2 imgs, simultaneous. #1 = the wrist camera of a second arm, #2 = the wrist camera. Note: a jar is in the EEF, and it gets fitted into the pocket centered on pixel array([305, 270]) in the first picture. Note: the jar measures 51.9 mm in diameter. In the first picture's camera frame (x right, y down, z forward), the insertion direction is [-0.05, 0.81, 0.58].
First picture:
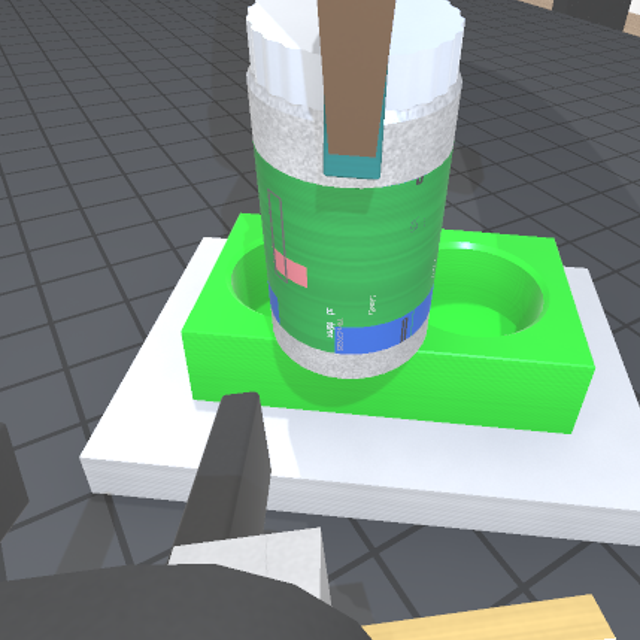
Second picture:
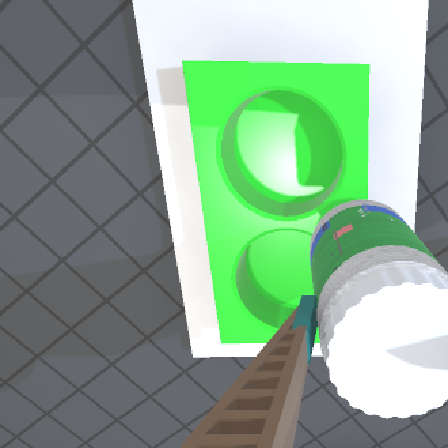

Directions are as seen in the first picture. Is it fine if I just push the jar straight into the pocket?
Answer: No. Swing the jar's rear end 6° away from the viewer, pivoting on its leading end. Shift the jar 17 mm to the left and 40 mm away from the viewer. Then slide it straight in.
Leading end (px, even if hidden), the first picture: [350, 321]
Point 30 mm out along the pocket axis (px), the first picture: [303, 204]
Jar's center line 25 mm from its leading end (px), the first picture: [351, 265]
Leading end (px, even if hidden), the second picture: [360, 250]
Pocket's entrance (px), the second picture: [289, 284]
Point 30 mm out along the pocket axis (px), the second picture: [283, 308]
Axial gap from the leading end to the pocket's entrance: 8 mm
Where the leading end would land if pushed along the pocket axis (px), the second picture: [360, 245]
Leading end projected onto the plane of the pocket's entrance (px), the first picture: [349, 338]
